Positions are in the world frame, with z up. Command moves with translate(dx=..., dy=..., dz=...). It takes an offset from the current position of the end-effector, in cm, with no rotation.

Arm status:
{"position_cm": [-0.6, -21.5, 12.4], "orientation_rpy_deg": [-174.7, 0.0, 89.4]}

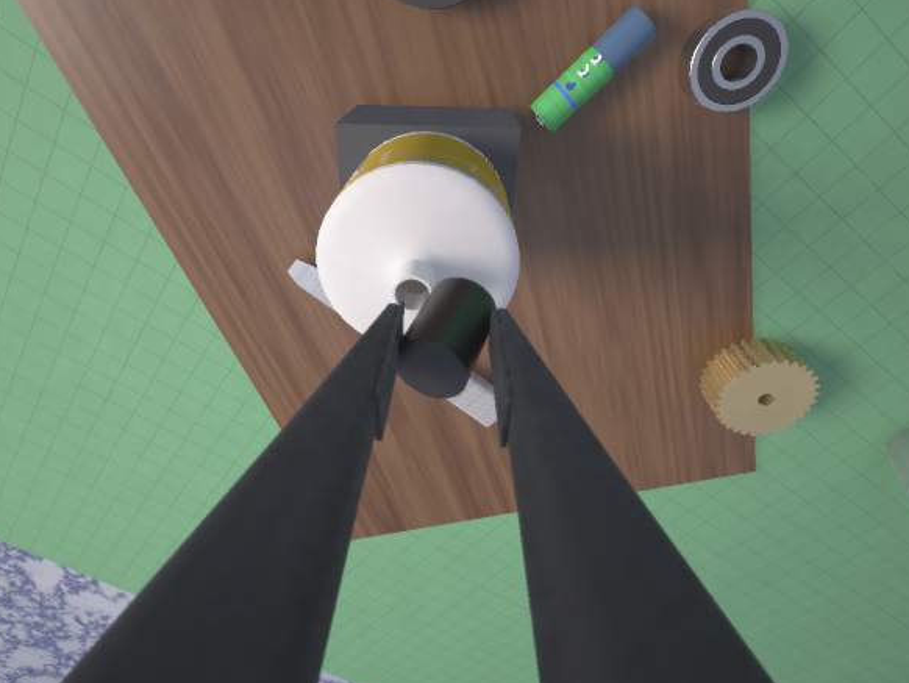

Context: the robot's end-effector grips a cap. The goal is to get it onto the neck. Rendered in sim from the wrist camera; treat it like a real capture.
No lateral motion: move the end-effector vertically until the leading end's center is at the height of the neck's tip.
translate(dx=0.0, dy=0.0, dz=-0.6)
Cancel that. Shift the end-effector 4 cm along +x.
translate(dx=4.0, dy=0.0, dz=0.0)
